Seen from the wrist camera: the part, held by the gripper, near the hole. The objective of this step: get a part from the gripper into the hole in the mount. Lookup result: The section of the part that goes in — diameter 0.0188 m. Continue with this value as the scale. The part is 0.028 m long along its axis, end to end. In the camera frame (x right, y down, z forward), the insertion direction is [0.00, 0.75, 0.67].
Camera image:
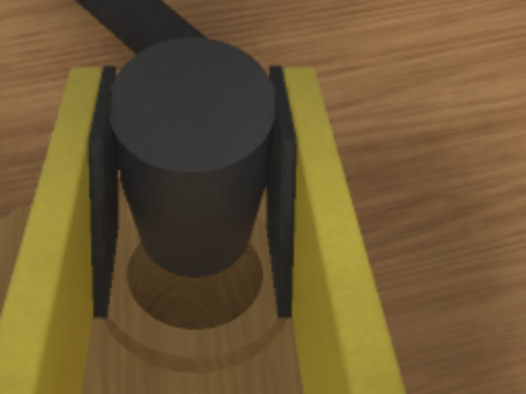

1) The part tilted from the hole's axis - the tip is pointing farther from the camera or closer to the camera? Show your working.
If it were straight, the part would be seen about 40° from end-on
It's seen about 31° from end-on
Its tail end leans 40 - 31 = 9° closer to the camera, so its tip points farther from the camera
=> Farther
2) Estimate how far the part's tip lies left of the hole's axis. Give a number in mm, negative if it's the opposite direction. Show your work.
Tip at (195, 227), hole at (195, 272)
Gap along the axis ≈ 9.8 mm
Pushed straight in, it lands at (195, 272)
Its miss has a component of 0.3 px right
Scale that way ≈ 7.06 px/mm
Offset = 0.3 / 7.06 = 0.0 mm
=> 0.0
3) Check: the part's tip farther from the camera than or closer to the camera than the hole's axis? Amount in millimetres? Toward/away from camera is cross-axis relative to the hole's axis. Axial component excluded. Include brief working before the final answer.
Tip at (195, 227), hole at (195, 272)
Gap along the axis ≈ 9.8 mm
Pushed straight in, it lands at (195, 272)
Its miss has a component of 0.4 px farther from the camera
Scale that way ≈ 5.69 px/mm
Offset = 0.4 / 5.69 = 0.1 mm
=> Farther, 0.1 mm
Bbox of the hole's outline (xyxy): [127, 220, 262, 329]
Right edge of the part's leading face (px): (251, 226)
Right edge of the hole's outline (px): (262, 272)
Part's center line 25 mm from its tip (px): (192, 118)
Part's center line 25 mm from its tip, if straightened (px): (195, 94)
